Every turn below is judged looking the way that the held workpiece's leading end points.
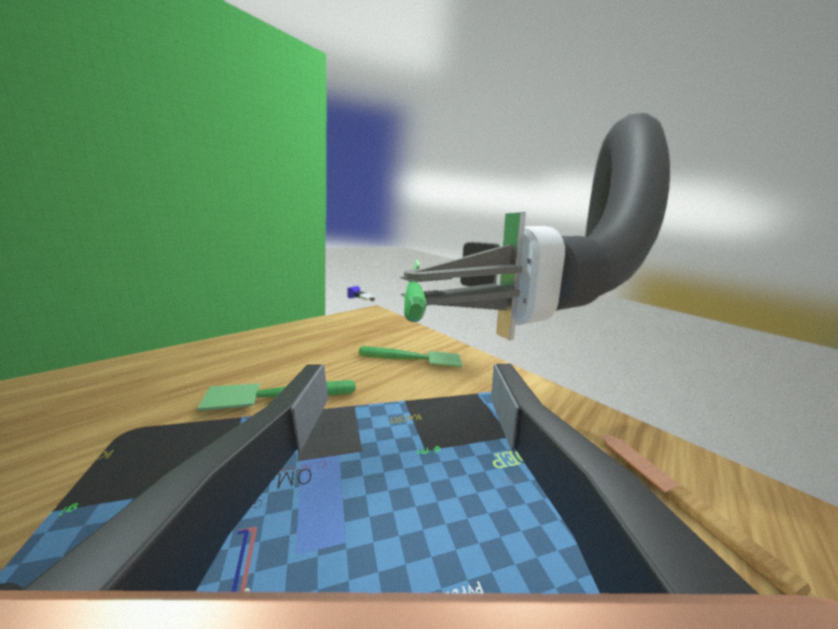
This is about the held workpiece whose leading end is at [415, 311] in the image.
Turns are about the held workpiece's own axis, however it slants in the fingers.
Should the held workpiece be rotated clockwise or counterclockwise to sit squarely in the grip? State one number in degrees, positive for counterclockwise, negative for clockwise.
-20

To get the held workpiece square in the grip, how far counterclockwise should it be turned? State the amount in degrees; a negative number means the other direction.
-20
